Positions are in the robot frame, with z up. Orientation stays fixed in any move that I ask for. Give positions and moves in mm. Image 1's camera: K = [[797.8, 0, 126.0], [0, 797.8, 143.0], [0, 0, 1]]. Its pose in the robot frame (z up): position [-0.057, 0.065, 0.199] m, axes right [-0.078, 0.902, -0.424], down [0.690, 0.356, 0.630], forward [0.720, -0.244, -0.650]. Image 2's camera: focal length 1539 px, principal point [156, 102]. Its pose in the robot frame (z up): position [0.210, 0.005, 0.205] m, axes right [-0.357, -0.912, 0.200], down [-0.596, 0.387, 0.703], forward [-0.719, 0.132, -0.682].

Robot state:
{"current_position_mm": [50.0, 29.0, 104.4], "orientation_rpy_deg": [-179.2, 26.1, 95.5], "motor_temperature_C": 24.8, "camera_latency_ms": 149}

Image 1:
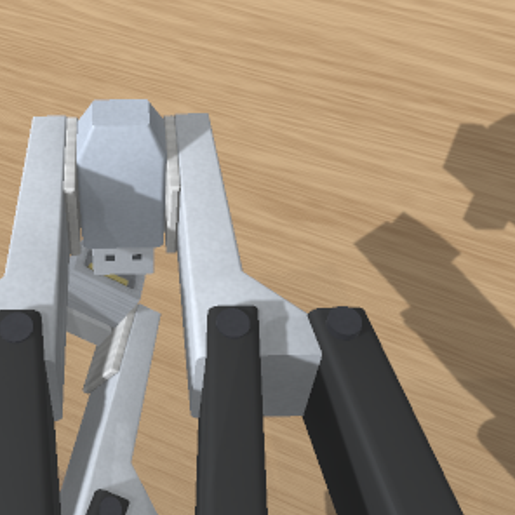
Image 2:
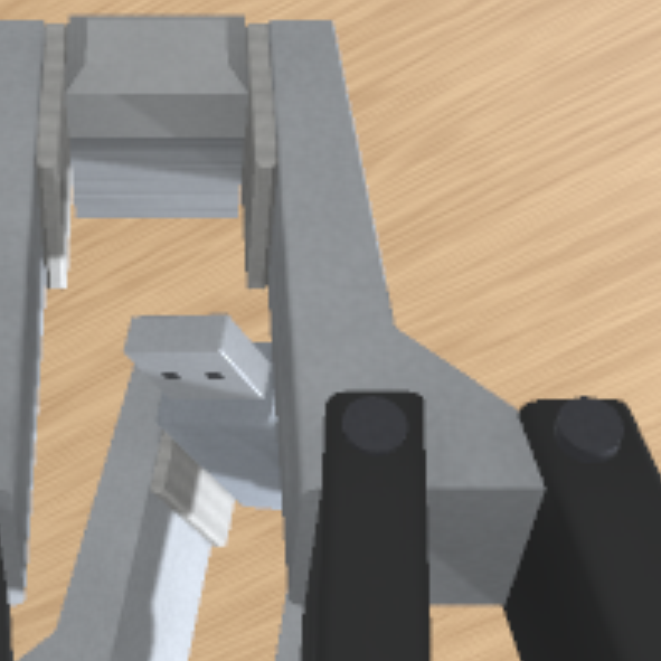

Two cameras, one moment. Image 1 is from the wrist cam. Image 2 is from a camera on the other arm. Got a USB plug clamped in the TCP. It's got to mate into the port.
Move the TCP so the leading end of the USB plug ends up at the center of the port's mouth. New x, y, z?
[65.0, 23.5, 96.5]
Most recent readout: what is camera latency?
149 ms
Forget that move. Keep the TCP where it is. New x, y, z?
[50.0, 29.0, 104.4]
